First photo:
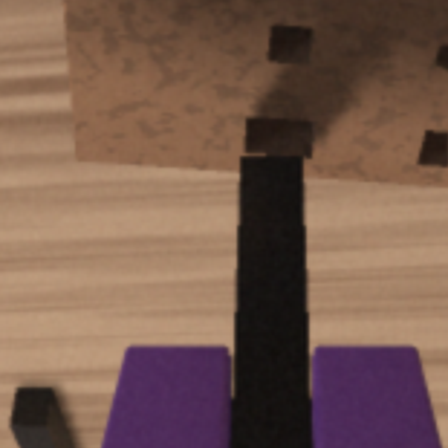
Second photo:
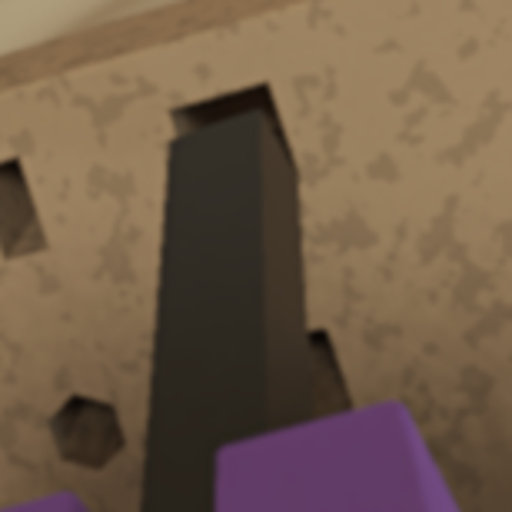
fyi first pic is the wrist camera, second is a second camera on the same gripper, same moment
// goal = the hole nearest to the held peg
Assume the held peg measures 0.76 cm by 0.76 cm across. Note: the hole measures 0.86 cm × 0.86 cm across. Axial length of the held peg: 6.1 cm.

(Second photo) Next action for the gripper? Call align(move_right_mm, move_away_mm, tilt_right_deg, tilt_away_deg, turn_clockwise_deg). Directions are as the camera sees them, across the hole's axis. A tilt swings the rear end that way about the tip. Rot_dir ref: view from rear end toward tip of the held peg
align(-0.3, 0.7, -11, -18, 4)
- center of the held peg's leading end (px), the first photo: [271, 181]
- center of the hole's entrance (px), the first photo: [279, 137]
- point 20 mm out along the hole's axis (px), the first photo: [272, 293]
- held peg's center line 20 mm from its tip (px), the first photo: [271, 306]
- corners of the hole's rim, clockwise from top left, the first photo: [246, 116], [317, 121], [311, 158], [243, 153]
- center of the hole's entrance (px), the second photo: [234, 145]
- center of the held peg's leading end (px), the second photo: [234, 162]
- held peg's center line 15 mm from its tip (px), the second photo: [233, 305]
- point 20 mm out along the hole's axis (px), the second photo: [204, 239]
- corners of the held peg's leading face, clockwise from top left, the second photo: [168, 139], [260, 108], [299, 184], [208, 213]
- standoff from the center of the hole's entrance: 5.8 mm
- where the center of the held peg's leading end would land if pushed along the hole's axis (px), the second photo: [241, 138]
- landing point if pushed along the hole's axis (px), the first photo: [273, 139]
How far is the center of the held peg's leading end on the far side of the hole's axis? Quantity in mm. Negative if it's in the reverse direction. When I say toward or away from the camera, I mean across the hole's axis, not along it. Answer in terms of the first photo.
0.4
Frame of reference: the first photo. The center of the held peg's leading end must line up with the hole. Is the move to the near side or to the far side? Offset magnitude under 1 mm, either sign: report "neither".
neither
